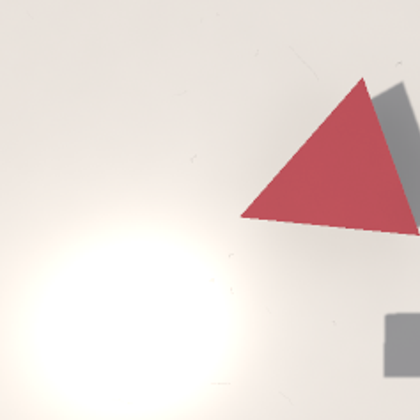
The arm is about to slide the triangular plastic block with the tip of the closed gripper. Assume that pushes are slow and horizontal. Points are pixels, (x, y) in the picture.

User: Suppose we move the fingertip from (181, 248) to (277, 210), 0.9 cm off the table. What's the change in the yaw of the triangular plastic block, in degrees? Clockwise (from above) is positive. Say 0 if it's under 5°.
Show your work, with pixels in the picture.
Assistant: In the picture, it goes mostly right.
The center of mass is at (340, 182).
The push's line passes through the center of mass.
Pushing right, through the center of mass, slides it with almost no turn.
Answer: 0
